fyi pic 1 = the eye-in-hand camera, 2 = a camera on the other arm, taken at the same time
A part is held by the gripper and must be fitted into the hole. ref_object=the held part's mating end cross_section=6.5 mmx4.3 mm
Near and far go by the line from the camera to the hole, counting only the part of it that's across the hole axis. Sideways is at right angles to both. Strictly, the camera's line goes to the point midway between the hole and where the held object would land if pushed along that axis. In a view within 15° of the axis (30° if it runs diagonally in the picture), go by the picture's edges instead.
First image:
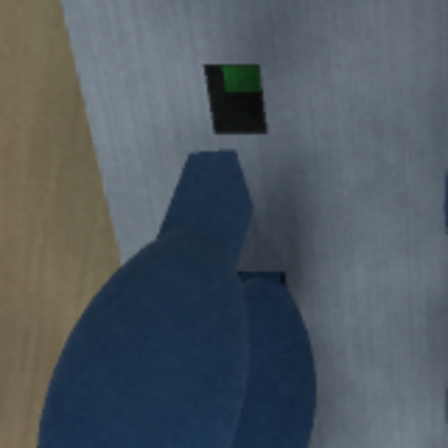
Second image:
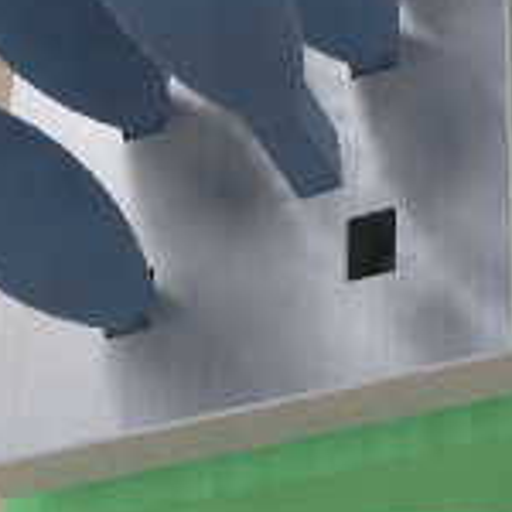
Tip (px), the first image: x=222, y=179
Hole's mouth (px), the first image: x=236, y=100
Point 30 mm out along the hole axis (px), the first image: x=188, y=297
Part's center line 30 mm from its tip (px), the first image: x=140, y=419
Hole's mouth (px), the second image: x=371, y=244
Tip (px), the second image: x=320, y=167
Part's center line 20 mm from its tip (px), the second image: x=223, y=21
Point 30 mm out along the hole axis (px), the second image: x=209, y=56
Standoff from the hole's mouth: 10.8 mm
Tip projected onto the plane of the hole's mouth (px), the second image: x=372, y=228
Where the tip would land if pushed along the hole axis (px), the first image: x=237, y=116
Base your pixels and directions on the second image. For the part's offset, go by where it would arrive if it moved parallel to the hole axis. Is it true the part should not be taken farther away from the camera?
Yes
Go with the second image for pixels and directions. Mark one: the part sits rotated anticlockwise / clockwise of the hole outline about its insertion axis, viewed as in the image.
anticlockwise
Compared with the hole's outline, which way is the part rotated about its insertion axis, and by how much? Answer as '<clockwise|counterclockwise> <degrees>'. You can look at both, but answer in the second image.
counterclockwise 8
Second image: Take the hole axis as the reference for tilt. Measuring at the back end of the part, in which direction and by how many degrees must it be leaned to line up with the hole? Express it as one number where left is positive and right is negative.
+5°
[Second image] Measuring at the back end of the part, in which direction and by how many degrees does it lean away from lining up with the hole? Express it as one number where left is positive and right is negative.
-5°
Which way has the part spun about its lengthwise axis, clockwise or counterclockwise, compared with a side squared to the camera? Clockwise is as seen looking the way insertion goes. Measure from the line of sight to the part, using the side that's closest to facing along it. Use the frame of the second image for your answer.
Clockwise
